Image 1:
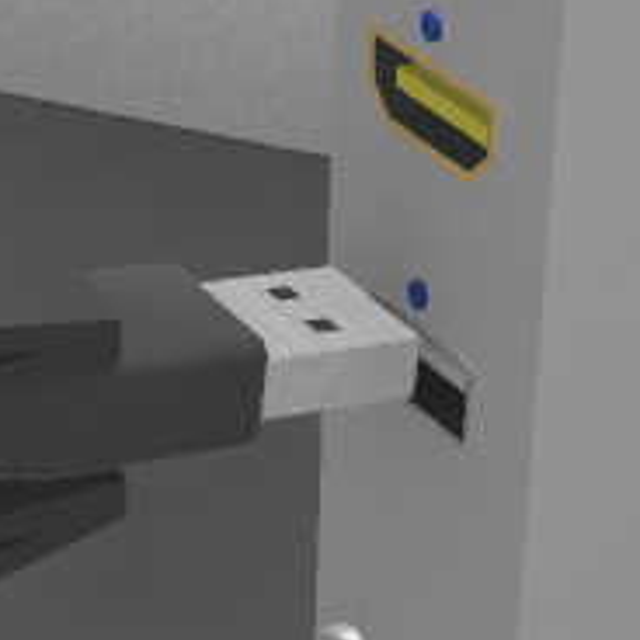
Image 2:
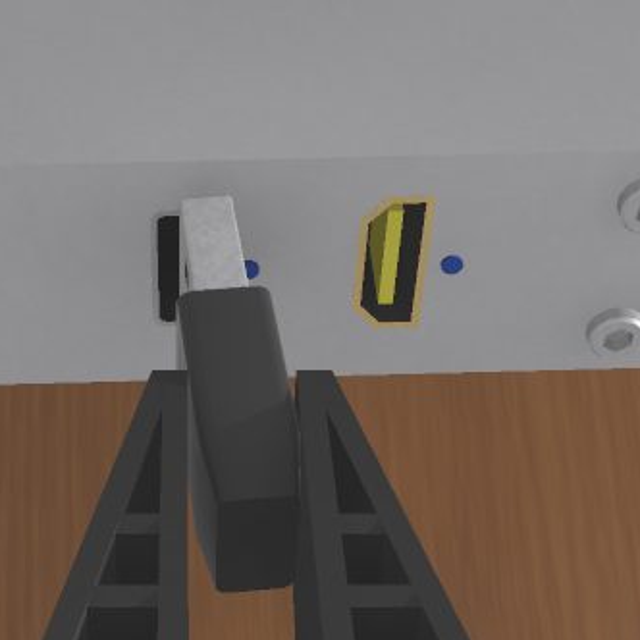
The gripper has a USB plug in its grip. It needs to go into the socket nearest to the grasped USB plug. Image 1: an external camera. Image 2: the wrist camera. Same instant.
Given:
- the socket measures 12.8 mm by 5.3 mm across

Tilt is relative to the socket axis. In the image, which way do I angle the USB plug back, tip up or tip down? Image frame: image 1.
Tip up
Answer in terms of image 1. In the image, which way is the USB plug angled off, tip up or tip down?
Tip down
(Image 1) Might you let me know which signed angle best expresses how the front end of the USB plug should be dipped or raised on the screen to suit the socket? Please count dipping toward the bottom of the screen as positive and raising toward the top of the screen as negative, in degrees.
-4°
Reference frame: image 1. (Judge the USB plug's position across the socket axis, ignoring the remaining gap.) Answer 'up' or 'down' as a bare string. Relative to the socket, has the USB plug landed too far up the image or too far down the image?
up
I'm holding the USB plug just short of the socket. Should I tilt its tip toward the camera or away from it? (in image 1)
Toward the camera.
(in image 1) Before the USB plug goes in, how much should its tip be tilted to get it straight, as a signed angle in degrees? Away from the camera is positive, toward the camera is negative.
-3°
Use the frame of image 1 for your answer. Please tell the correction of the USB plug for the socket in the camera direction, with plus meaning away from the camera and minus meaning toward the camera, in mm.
-2 mm
